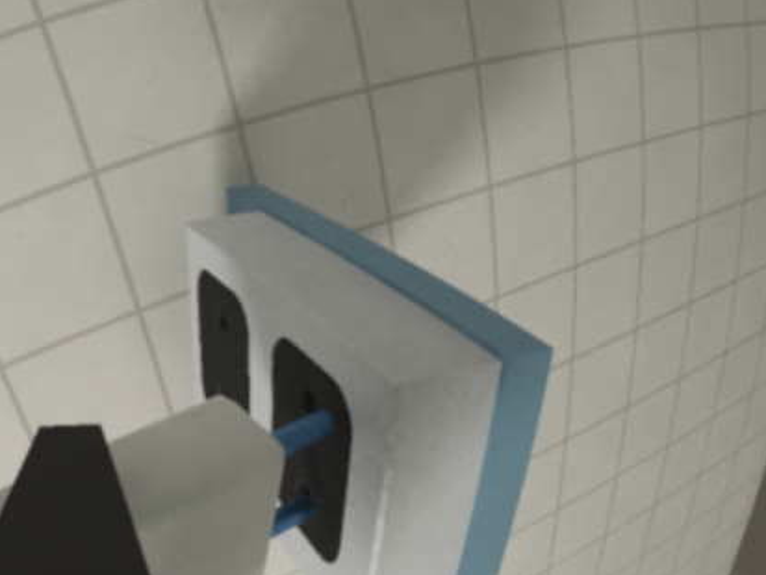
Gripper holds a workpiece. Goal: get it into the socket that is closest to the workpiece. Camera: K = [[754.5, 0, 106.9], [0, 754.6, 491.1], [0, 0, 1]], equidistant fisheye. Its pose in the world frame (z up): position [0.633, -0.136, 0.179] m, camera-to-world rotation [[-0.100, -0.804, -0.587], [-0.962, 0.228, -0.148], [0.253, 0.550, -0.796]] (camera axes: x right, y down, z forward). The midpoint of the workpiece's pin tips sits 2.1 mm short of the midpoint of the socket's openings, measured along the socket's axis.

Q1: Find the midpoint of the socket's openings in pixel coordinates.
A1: (305, 451)

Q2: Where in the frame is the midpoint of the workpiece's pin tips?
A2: (318, 464)

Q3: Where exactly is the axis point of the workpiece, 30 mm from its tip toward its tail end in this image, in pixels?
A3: (169, 540)

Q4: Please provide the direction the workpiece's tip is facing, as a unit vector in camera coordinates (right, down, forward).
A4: [0.86, -0.39, 0.34]

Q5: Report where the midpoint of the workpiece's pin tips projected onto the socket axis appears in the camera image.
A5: (295, 453)

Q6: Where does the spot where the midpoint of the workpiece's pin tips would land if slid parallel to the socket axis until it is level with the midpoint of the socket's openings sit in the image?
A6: (329, 462)

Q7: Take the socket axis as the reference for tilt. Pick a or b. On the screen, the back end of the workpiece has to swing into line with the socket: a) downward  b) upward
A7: b

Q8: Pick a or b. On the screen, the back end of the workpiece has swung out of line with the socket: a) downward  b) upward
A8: a

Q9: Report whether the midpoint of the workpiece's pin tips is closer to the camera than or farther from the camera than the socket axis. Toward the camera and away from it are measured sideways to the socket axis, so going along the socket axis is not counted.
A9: Closer

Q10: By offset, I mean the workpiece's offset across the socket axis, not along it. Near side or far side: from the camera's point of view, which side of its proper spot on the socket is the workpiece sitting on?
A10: Near side

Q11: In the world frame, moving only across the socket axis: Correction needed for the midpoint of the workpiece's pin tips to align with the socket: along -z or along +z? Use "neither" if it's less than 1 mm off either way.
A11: -z

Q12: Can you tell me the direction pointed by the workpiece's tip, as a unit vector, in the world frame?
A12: [0.03, -0.96, -0.26]

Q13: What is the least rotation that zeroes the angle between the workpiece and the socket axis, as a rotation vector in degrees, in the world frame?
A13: [-15, 0, -2]

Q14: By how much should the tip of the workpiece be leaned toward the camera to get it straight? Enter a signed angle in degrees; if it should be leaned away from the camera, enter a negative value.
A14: 11°

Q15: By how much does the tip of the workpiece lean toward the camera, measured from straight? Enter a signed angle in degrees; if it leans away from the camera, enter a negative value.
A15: -11°

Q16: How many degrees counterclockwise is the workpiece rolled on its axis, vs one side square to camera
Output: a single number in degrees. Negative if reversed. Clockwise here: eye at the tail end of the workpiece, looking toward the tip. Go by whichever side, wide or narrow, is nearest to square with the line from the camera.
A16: 35

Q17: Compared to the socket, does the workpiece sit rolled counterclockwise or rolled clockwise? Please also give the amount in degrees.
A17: Clockwise, 10°

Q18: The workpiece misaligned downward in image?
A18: Yes

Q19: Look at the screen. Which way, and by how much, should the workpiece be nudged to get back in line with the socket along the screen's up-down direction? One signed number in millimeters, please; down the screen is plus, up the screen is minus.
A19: -3 mm
